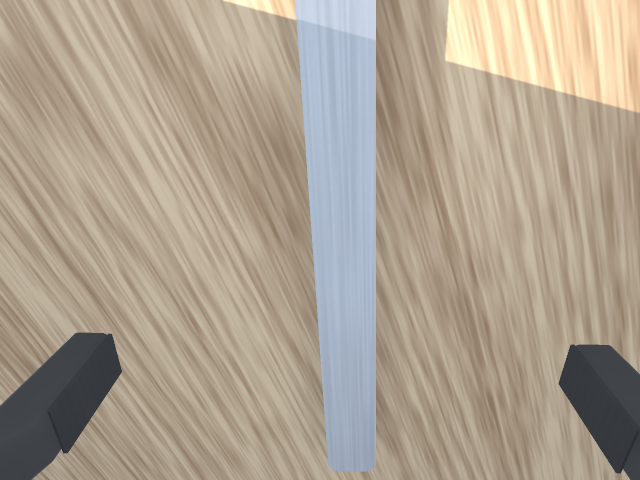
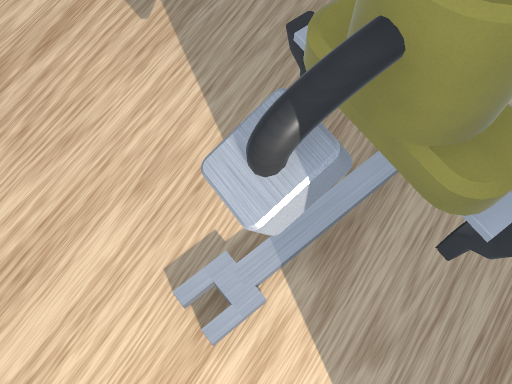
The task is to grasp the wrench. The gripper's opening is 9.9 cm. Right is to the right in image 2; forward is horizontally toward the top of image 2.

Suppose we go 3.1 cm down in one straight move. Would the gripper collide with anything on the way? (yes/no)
yes
